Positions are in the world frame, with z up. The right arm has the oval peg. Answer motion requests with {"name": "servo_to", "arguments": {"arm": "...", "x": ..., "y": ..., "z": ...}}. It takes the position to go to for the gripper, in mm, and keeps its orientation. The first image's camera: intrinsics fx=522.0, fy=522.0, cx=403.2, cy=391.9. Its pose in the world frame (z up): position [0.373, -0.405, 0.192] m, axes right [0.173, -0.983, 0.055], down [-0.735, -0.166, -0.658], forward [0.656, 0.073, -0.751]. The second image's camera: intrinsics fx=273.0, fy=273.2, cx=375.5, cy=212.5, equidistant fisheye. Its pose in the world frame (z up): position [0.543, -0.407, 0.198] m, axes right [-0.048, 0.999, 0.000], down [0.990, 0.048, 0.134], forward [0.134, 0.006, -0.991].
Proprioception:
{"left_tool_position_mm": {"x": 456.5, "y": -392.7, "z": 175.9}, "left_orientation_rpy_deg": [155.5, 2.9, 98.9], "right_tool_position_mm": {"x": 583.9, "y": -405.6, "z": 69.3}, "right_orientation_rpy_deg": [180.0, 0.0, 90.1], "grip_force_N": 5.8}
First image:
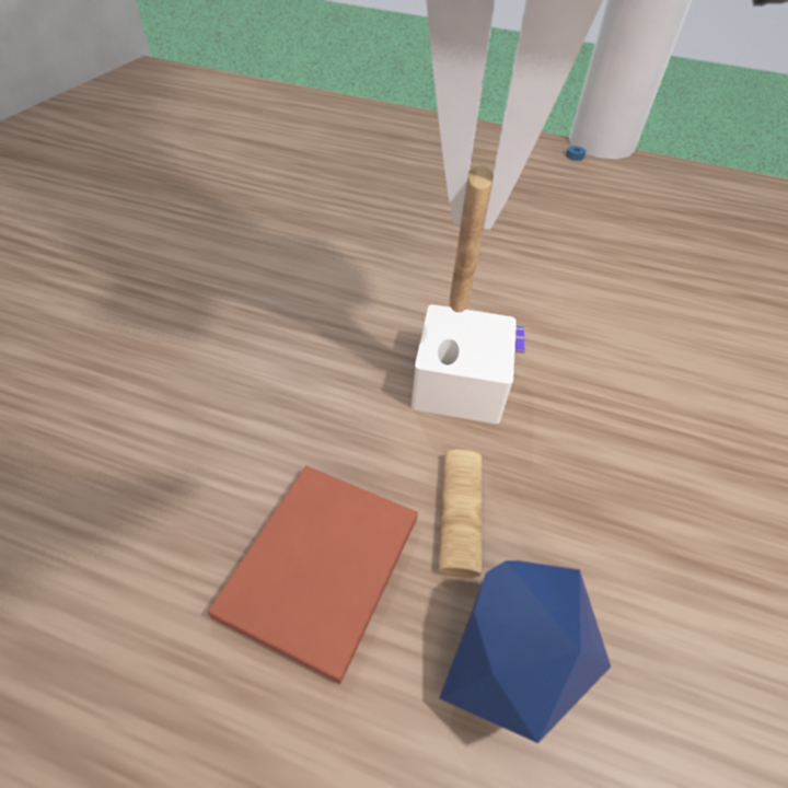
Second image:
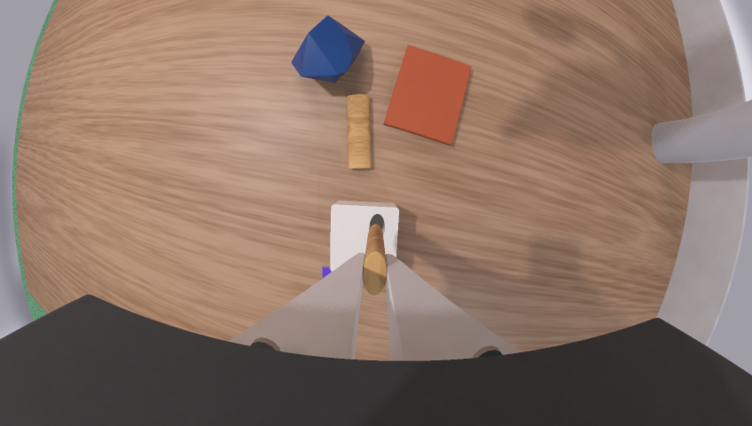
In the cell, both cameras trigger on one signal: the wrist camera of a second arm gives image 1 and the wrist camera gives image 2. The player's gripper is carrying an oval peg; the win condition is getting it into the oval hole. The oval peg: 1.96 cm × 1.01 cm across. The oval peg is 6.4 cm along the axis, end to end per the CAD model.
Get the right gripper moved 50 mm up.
{"name": "servo_to", "arguments": {"arm": "right", "x": 583.9, "y": -405.6, "z": 119.3}}
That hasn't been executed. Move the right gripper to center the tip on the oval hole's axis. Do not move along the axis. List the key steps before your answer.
Now at {"x": 583.9, "y": -405.6, "z": 69.3}
Move by {"x": -0.6, "y": 1.2, "z": 0.0}
x: 583.9 - 0.6 = 583.3
y: -405.6 + 1.2 = -404.4
z: 69.3 + 0.0 = 69.3
Final answer: {"name": "servo_to", "arguments": {"arm": "right", "x": 583.3, "y": -404.4, "z": 69.3}}
